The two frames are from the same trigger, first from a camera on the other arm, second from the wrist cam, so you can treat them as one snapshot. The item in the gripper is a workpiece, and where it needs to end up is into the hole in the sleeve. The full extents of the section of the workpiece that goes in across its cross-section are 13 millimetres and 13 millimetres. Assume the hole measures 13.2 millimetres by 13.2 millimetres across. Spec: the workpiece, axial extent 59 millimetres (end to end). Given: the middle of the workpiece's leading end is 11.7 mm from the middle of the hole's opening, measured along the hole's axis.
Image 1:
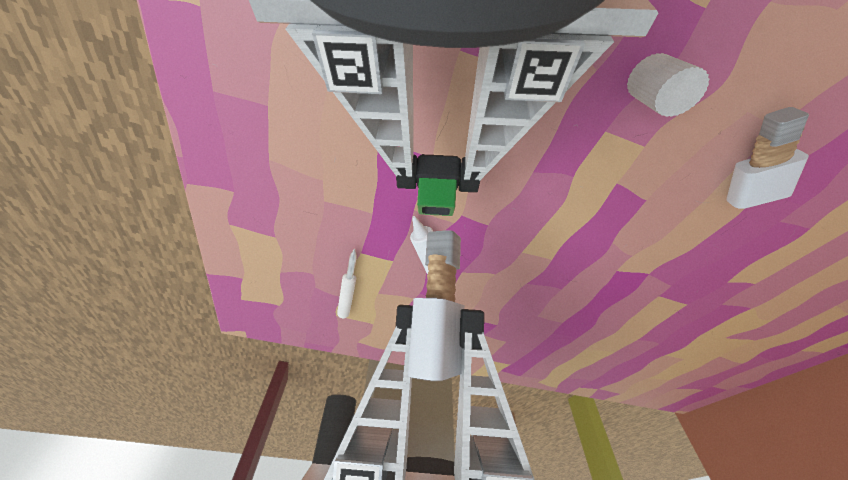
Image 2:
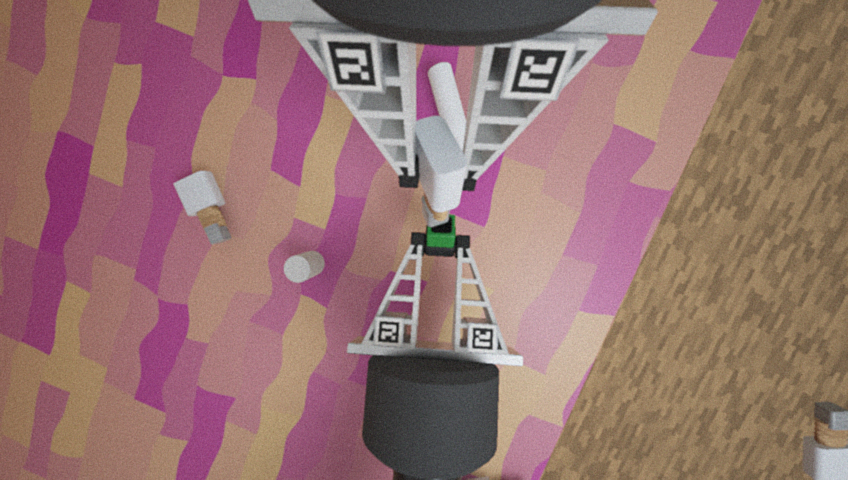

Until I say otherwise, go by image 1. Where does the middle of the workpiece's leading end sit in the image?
(444, 235)
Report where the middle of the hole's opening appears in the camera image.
(435, 211)
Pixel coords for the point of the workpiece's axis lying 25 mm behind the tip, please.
(441, 290)
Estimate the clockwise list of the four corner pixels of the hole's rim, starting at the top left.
(421, 206), (450, 208), (449, 215), (422, 213)
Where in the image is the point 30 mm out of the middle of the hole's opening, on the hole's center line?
(431, 274)
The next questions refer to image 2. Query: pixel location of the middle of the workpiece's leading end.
(435, 215)
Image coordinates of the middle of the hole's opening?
(441, 224)
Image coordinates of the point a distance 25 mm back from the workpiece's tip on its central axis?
(436, 191)
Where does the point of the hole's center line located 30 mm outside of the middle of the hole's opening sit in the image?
(444, 192)
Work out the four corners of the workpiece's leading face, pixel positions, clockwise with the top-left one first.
(421, 210), (441, 204), (448, 221), (428, 227)
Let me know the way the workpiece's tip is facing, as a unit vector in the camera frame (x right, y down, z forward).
[0.00, 0.43, 0.90]
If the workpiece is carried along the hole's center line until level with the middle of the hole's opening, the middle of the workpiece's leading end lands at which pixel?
(434, 227)
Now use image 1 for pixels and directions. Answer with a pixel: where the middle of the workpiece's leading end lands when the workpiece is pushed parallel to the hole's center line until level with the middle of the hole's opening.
(445, 210)
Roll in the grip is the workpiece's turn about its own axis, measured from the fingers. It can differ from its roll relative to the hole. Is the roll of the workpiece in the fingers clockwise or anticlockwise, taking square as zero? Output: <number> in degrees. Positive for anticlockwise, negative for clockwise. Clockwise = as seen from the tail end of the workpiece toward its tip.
24
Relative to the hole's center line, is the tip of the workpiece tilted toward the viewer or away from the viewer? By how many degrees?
Away, 7°
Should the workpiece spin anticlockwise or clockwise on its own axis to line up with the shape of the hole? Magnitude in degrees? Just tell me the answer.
Clockwise, 24°
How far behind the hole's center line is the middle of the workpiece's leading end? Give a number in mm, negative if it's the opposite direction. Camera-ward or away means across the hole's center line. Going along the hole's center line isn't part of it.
-2.4
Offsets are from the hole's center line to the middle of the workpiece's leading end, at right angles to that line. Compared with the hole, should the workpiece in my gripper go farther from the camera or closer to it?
It should go farther from the camera.
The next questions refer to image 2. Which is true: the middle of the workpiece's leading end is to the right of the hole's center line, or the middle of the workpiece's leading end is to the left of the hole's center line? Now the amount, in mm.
Left, 4.4 mm
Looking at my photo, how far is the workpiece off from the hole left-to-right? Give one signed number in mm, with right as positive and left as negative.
-4.4 mm
